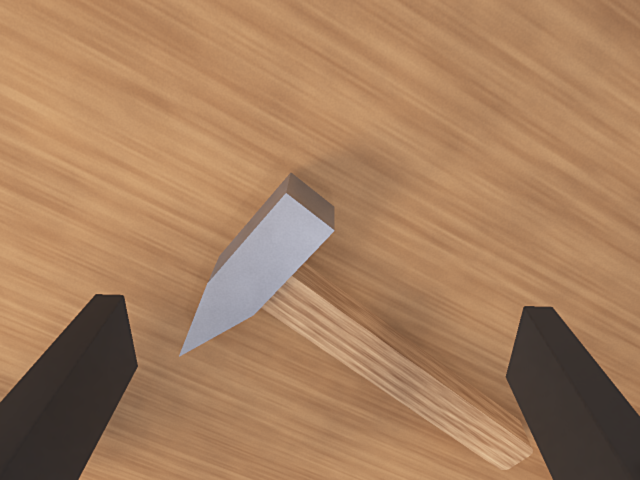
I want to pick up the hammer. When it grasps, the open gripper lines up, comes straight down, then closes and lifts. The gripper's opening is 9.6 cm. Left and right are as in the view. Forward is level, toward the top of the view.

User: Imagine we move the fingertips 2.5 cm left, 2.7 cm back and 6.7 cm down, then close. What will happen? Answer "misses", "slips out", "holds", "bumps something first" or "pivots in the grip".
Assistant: holds

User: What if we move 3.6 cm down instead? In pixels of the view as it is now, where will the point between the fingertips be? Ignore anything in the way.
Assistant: [323, 266]

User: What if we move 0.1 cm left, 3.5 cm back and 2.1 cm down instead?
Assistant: [319, 383]
